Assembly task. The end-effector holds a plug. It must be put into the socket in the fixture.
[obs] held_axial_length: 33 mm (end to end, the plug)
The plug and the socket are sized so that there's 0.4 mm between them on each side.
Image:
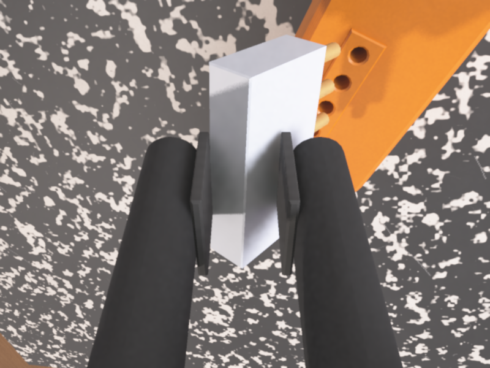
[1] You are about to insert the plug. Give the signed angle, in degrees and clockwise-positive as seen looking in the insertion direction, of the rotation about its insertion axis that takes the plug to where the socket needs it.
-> +22°
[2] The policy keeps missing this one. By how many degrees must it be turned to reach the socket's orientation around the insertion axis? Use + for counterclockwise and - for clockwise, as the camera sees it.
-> -22°
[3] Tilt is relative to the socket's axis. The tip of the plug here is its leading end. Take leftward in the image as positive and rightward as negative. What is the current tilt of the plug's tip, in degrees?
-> -29°
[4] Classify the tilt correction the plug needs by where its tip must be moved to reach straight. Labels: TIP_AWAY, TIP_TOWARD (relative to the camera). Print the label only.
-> TIP_TOWARD
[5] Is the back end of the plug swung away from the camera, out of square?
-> No
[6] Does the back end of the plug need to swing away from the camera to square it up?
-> Yes
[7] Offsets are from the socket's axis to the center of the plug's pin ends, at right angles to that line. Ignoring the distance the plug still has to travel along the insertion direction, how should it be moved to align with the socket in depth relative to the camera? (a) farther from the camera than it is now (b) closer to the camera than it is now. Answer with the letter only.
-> a
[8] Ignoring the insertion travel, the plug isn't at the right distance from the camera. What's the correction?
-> Move it farther from the camera.
